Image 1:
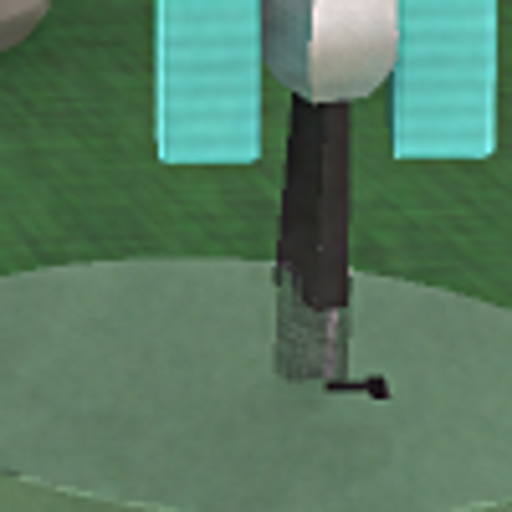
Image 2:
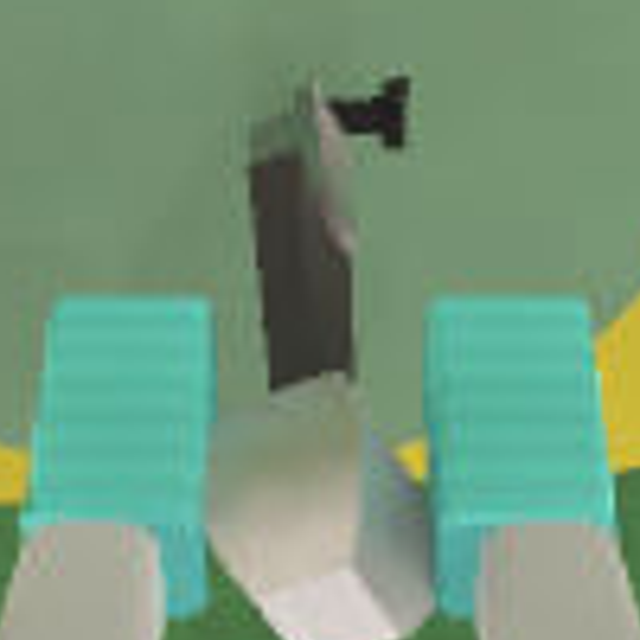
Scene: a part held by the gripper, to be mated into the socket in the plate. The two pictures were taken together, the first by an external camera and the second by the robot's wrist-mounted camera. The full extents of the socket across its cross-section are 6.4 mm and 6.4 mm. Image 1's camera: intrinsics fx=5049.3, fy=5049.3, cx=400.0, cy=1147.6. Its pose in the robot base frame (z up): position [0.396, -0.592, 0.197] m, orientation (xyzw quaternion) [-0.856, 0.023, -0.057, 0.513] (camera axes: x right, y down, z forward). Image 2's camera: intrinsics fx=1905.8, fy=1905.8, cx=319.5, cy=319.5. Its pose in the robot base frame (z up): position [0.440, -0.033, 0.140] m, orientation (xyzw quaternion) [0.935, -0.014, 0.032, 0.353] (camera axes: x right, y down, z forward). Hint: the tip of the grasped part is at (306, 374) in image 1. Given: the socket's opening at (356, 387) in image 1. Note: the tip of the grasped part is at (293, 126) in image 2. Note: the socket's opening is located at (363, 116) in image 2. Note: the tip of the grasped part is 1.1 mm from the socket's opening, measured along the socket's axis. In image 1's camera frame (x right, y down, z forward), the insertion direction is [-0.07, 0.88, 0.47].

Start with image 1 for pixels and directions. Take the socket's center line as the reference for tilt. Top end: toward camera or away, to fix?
away
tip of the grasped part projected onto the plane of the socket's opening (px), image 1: (305, 384)
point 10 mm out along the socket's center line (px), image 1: (363, 291)

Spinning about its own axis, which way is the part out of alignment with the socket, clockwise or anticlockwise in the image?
It's out anticlockwise.

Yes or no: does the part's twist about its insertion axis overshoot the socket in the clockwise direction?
No
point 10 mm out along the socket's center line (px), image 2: (376, 201)
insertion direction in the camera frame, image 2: [-0.07, -0.66, 0.75]
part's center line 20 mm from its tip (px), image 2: (307, 317)

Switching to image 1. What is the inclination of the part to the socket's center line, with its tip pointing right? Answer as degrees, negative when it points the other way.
1

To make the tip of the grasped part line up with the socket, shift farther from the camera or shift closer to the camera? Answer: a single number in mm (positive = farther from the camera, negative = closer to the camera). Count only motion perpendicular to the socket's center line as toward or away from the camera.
0.4
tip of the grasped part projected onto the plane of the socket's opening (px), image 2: (292, 118)
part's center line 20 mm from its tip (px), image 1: (317, 182)
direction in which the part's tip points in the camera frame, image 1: [-0.06, 0.87, 0.50]

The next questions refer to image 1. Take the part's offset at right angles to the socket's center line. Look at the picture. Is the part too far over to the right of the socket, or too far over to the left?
left

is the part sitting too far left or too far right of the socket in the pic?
too far left

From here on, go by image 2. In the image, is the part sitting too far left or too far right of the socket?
Left

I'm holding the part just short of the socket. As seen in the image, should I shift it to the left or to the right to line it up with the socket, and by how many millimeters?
To the right, 5.1 mm
